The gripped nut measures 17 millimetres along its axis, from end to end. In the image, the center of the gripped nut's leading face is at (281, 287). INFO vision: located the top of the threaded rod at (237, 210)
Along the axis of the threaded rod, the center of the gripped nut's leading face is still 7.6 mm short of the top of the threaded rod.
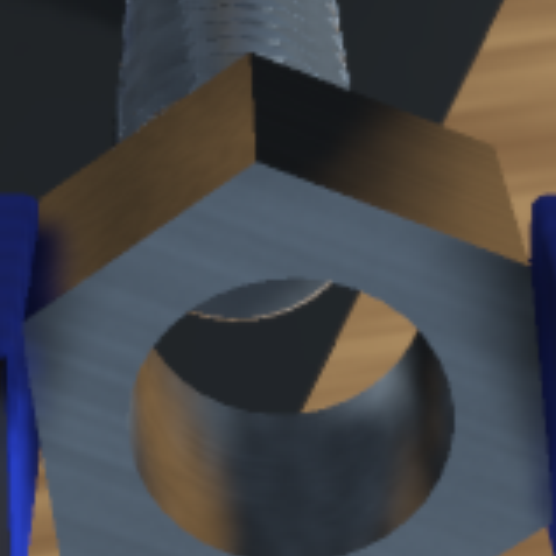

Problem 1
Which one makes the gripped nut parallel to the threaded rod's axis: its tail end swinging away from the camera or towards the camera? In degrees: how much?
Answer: 0.0°

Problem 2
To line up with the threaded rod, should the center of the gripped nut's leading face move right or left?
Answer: Left

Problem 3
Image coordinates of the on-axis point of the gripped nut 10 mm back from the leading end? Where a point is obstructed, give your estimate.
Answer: (286, 364)

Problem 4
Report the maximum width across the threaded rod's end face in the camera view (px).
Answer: 242

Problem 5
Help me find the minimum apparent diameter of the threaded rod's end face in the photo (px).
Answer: 217

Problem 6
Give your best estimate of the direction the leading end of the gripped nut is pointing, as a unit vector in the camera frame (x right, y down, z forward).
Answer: [0.00, -0.28, 0.96]

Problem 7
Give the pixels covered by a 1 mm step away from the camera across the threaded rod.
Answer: 12.1

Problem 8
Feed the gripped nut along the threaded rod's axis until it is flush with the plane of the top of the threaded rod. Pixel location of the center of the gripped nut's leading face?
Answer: (277, 235)

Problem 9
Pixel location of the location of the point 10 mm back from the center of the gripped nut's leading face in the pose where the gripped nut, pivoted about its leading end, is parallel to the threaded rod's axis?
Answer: (286, 364)

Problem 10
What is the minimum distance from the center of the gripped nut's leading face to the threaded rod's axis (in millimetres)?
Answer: 3.7
